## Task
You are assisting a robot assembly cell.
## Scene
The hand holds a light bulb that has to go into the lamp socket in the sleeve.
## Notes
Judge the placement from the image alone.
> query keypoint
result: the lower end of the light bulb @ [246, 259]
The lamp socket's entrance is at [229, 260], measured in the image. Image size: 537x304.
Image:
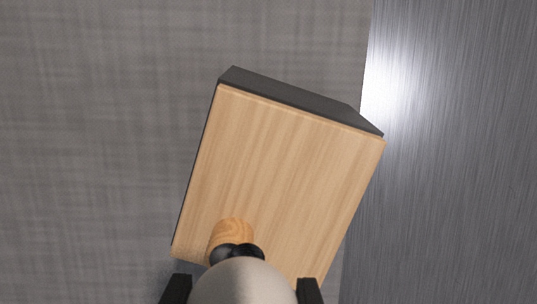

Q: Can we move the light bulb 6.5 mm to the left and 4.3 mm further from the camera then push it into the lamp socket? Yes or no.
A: No. Swing the light bulb's tail end 8.0° further from the camera, pivoting on its leading end. Then make that move, and slide it straight in.
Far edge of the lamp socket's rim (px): [227, 276]
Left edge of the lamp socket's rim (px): [209, 258]
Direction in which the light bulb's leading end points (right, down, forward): [-0.03, -0.19, 0.98]
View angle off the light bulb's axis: 28.0°
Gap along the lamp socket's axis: 4.1 mm
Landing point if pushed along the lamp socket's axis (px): [247, 252]
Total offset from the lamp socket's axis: 7.8 mm
